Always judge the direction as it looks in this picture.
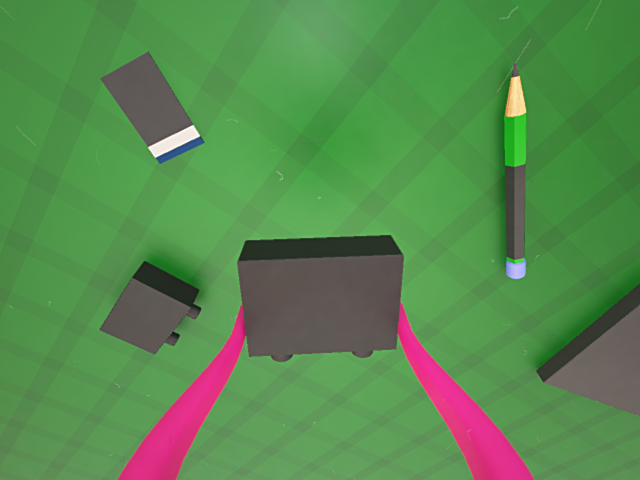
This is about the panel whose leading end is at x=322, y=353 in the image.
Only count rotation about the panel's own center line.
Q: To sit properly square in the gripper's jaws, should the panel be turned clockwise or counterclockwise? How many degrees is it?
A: clockwise, 3 degrees
